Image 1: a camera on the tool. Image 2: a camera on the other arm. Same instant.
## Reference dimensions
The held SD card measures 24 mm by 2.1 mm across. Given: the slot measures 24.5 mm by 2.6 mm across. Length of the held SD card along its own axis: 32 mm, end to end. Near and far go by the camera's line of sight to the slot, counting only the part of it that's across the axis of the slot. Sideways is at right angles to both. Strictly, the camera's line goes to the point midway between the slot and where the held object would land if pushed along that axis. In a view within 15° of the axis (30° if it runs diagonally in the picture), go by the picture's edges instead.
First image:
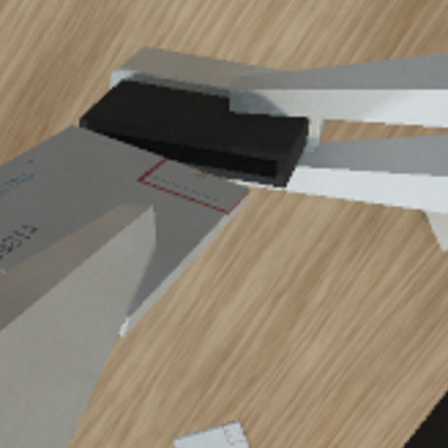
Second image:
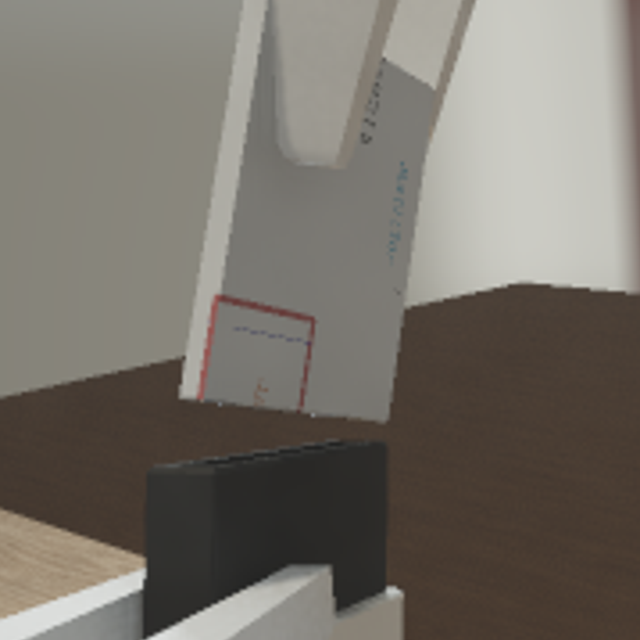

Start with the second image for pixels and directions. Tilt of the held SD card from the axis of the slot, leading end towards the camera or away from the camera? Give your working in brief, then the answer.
If it were straight, the held SD card would be seen about 87° from end-on
It's seen about 90° from end-on
Its back end leans 90 - 87 = 3° away from the camera, so its leading end points towards the camera
=> Towards
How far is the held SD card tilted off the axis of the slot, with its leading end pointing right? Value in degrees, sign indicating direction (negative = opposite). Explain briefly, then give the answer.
Leading end at (294, 412)
20 mm back along its center line: (330, 177)
If it were straight, that would be at (299, 171)
The difference has a component of 31.2 px right
At about 12.75 px/mm, that's 31.2 / 12.75 = 2.4 mm
Its back end leans asin(2.4 / 20) = 7° that way, so its leading end points left
=> -7
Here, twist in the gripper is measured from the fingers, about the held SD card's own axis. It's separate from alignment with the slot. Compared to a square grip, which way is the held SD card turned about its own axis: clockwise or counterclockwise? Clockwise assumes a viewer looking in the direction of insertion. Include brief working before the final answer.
Across its leading end, its midline runs from (284, 411) to (305, 413)
Square in the fingers, that would run from (282, 410) to (307, 413)
So it's rolled about 19° clockwise
=> Clockwise
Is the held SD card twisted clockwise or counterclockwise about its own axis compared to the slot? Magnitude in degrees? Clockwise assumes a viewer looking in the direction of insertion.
Clockwise, 8°
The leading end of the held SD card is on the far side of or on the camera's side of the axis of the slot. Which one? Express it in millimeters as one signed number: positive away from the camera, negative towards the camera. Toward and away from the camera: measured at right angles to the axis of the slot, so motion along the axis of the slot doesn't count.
1.7
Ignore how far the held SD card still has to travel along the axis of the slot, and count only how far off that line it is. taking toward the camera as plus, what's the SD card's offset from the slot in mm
-1.7 mm
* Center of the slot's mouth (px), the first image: (183, 154)
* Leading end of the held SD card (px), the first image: (160, 163)
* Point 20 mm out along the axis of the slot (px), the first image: (124, 233)
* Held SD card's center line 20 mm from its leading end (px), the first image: (75, 229)
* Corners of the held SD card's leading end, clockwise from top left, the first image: (73, 124), (251, 188), (247, 202), (70, 138)
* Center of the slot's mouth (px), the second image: (283, 452)
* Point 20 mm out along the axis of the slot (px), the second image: (288, 206)
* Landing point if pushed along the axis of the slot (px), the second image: (294, 450)
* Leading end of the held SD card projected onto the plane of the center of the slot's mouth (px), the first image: (168, 152)
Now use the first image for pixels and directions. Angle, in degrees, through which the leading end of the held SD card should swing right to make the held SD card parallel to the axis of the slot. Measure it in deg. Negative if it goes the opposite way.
-8
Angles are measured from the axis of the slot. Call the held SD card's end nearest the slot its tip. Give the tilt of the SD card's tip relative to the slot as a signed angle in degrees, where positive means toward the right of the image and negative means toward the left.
+8°
